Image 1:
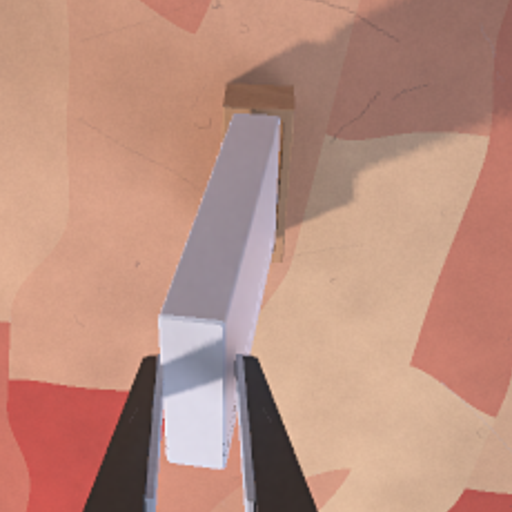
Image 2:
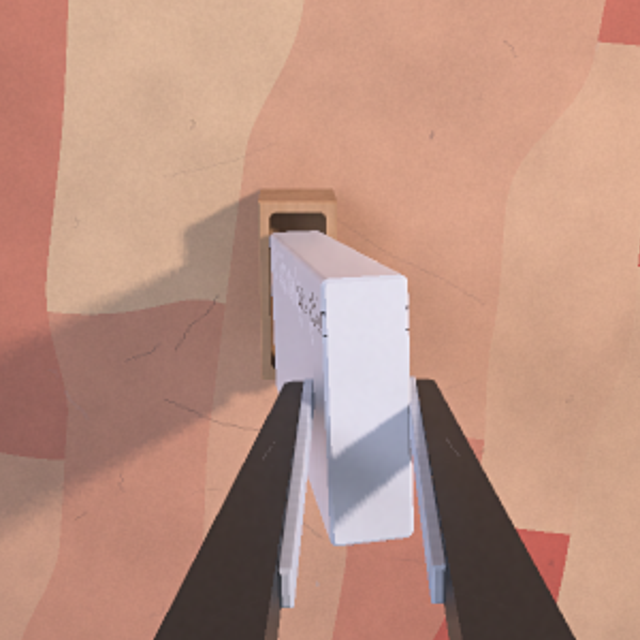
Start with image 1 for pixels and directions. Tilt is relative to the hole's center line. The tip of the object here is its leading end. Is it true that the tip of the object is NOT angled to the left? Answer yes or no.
yes

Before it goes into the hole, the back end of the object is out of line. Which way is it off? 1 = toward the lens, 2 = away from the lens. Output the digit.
2

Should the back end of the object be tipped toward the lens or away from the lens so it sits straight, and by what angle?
Toward the lens, 7°

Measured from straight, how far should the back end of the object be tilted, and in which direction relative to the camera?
7°, toward the camera

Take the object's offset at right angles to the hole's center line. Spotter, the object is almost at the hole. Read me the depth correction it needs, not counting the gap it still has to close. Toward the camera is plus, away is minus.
-3.4 mm

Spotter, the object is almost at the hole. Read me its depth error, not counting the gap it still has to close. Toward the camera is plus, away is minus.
+3.4 mm

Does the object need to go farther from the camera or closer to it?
Farther from the camera, by 3.4 mm.
